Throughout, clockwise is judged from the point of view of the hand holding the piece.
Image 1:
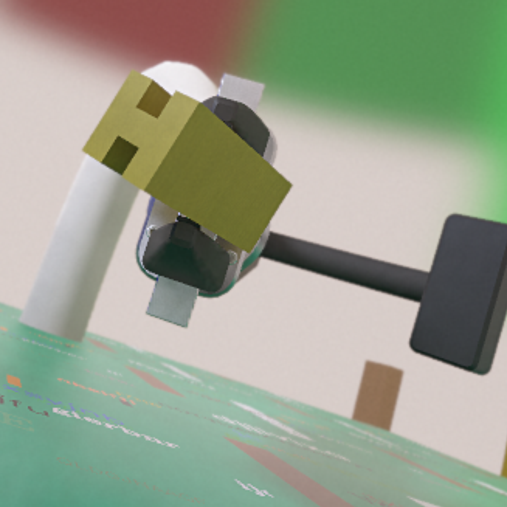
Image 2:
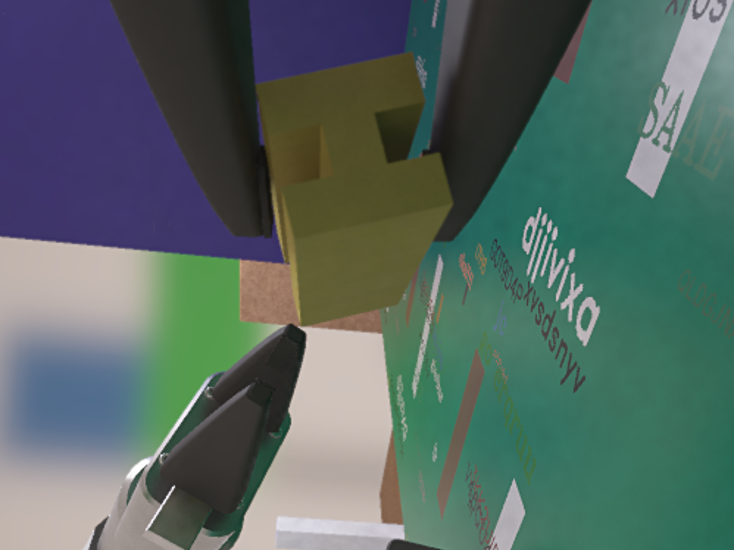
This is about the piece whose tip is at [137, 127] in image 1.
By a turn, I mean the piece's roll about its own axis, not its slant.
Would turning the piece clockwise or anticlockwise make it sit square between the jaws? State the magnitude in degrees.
15° clockwise
